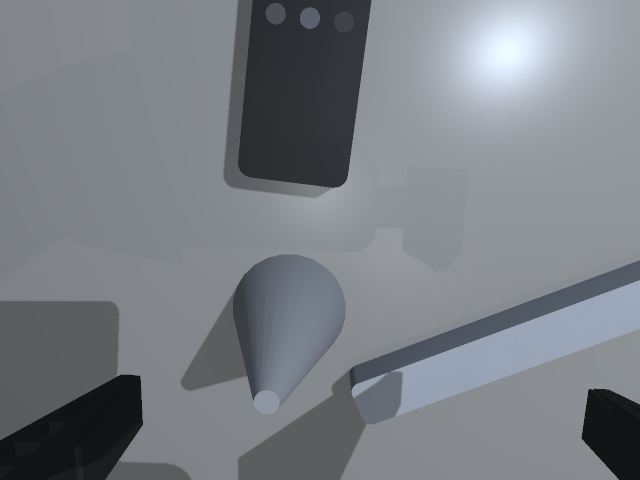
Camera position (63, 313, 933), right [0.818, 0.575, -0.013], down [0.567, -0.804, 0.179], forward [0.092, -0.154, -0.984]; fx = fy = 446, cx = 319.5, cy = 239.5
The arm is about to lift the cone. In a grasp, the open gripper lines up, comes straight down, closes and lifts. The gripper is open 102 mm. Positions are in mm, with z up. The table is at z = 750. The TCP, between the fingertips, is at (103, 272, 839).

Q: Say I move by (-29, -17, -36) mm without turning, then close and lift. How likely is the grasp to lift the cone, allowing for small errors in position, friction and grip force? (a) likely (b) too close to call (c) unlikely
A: b

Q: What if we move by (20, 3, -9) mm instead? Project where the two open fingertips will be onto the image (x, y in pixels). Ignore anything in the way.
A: (230, 414) and (631, 426)

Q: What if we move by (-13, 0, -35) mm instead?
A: (153, 317) and (487, 327)

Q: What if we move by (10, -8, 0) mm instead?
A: (159, 446) and (592, 460)

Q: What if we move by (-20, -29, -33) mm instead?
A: (82, 380) and (410, 389)

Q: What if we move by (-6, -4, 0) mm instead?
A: (110, 397) and (552, 411)
